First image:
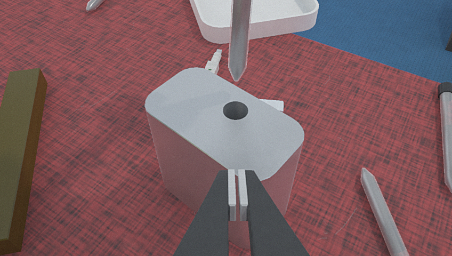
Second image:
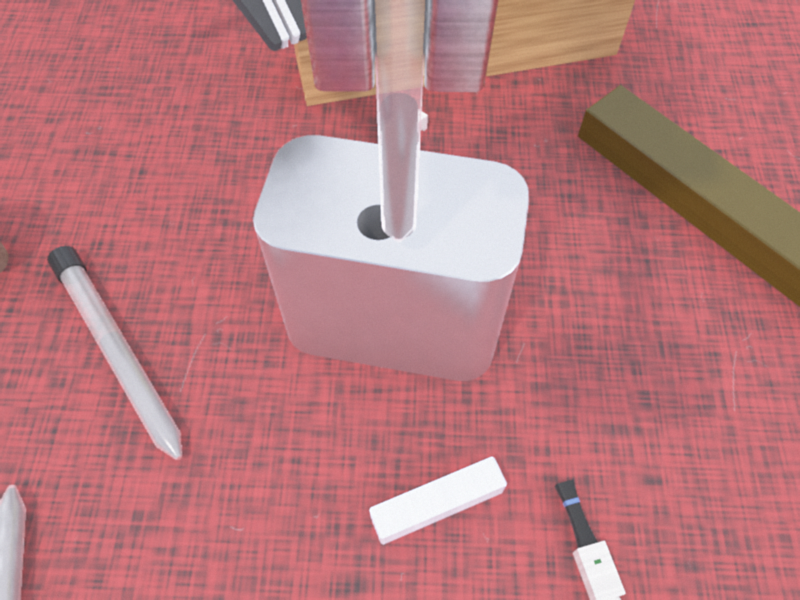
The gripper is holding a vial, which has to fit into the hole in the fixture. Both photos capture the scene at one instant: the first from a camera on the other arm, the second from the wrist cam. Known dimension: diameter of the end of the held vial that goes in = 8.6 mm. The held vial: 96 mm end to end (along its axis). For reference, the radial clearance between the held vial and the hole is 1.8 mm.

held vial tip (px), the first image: (236, 80)
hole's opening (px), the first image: (235, 110)
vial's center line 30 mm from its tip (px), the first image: (240, 23)
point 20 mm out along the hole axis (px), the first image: (236, 78)
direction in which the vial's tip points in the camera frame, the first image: [-0.04, 0.71, 0.70]
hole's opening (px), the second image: (378, 222)
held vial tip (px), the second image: (398, 238)
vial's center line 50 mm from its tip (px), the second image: (399, 117)
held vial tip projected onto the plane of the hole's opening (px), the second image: (398, 255)
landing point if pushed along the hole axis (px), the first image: (235, 92)
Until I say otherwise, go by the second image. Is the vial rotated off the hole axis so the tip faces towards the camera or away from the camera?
away
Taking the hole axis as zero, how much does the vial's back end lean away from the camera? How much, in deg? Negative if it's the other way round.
-6
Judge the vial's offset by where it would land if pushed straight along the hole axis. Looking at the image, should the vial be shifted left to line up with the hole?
Yes
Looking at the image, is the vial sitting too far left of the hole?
No
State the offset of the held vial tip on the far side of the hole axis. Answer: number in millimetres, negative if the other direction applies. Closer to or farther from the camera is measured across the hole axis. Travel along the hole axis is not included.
-11.1
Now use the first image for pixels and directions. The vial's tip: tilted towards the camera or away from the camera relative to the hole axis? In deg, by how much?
towards, 5°
